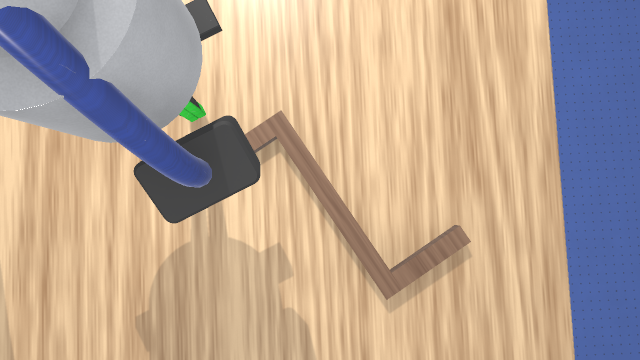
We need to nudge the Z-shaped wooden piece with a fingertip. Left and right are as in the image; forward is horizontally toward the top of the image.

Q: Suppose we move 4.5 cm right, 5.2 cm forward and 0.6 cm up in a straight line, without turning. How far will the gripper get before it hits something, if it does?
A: All the way
